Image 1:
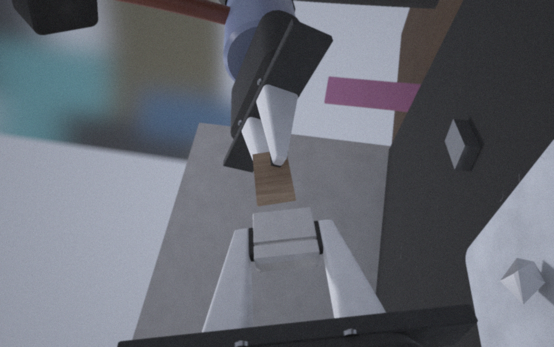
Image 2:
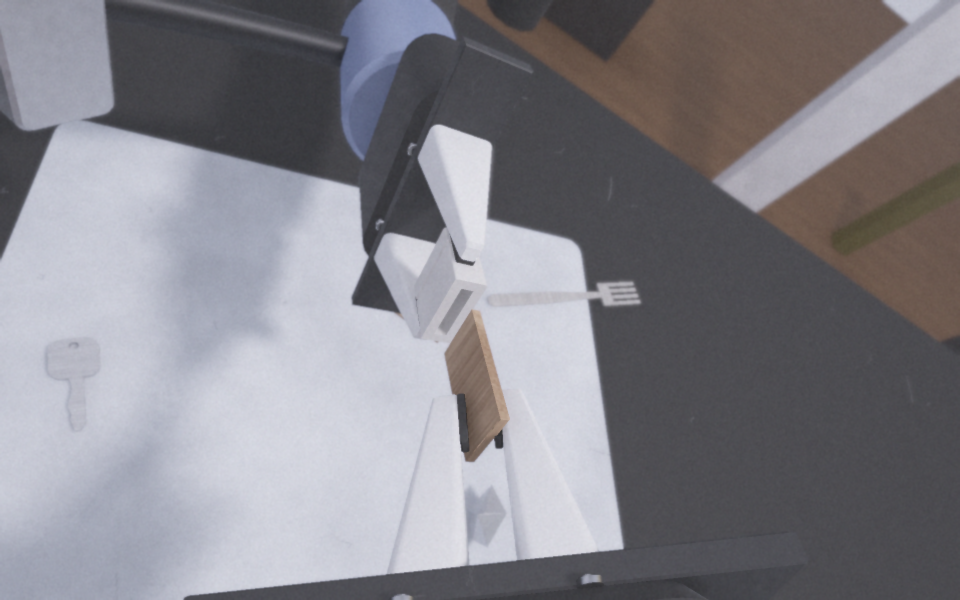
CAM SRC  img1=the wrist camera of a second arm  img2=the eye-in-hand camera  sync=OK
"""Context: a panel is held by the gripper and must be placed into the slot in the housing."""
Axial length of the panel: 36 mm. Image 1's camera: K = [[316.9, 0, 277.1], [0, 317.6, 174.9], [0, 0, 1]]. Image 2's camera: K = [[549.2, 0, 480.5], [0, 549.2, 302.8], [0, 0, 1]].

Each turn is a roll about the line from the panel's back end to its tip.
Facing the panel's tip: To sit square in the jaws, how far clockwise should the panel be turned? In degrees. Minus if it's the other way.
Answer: +30
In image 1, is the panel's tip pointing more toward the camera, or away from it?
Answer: Toward
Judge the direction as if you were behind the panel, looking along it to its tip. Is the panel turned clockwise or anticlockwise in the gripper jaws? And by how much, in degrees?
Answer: Clockwise, 30 degrees
